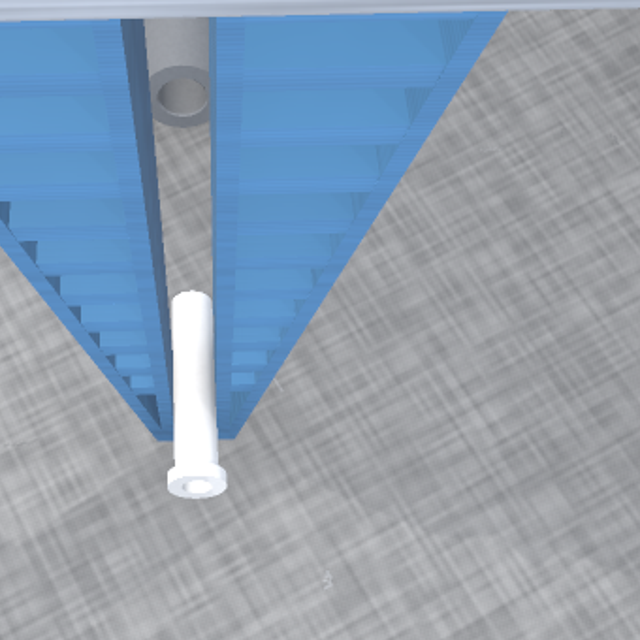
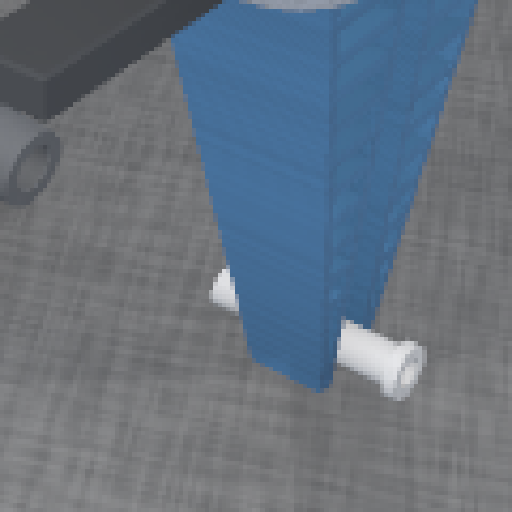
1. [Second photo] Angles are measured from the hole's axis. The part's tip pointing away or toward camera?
away
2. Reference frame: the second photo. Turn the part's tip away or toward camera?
toward
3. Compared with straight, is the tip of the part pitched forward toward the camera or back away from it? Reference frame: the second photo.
The tip is pitched back away from the camera.
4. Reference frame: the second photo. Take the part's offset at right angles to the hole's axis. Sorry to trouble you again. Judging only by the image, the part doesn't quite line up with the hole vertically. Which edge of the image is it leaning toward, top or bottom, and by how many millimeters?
Bottom, 1 mm
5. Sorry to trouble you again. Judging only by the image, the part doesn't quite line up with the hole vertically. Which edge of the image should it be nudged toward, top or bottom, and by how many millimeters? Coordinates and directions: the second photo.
Top, 1 mm
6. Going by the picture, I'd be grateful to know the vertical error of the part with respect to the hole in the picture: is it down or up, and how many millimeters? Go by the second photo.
Down, 1 mm
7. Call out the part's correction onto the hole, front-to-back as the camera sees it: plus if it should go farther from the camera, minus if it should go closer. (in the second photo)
-1 mm
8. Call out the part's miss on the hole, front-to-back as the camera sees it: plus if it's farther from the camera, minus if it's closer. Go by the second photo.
+1 mm
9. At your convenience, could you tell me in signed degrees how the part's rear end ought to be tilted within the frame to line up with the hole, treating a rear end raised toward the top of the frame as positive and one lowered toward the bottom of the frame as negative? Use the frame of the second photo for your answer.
-4°
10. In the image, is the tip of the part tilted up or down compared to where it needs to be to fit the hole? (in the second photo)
down
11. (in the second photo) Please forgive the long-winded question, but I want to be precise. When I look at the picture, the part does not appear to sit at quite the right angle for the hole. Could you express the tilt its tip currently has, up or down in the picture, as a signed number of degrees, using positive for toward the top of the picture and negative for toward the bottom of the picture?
-4°
